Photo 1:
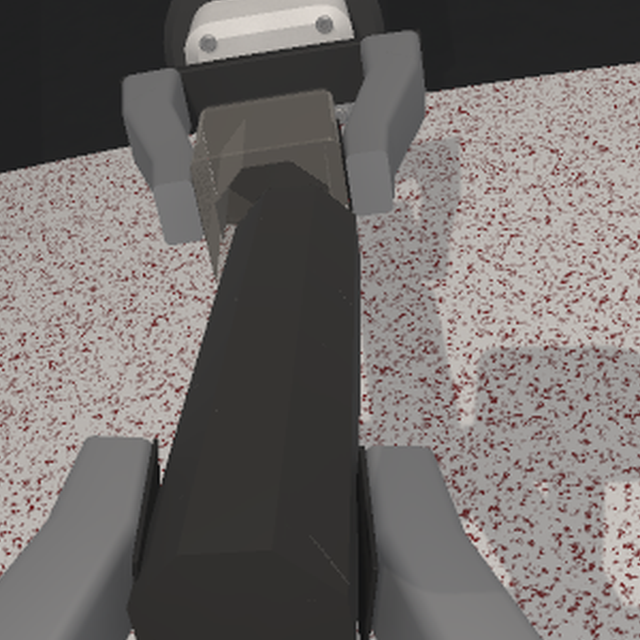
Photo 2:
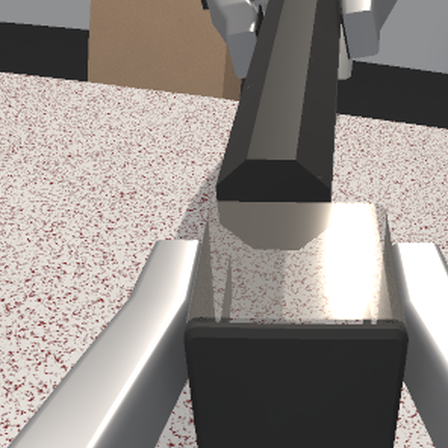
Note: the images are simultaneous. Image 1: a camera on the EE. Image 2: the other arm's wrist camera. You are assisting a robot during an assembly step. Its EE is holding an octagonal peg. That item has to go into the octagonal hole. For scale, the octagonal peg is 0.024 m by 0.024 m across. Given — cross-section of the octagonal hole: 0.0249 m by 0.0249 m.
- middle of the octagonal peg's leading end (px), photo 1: [298, 243]
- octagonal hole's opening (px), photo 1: [275, 216]
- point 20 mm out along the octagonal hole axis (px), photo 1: [275, 259]
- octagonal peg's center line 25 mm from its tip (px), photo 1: [290, 296]
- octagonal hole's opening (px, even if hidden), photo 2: [296, 273]
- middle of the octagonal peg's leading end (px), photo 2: [273, 206]
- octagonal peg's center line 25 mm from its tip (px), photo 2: [283, 143]
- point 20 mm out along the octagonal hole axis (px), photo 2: [297, 216]
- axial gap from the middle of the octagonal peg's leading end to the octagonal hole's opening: 19.7 mm
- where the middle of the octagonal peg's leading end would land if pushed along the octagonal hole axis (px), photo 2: [269, 262]
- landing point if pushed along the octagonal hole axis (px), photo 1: [296, 202]

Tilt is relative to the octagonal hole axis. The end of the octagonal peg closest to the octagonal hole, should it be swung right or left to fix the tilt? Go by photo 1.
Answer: It should be swung left.

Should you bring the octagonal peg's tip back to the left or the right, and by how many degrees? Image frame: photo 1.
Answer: The left, 4.3°

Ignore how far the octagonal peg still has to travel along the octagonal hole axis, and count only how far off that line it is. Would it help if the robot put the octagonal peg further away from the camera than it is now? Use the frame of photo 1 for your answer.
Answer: Yes

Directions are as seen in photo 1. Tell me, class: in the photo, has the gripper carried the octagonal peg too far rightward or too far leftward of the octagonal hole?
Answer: It has carried it too far rightward.

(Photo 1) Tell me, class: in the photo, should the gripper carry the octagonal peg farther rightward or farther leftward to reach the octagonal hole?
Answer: It should carry it farther leftward.

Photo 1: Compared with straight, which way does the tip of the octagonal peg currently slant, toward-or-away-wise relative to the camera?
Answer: Away from the camera

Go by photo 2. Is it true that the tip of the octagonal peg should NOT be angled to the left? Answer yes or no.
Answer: yes

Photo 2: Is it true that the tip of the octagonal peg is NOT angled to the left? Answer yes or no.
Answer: no
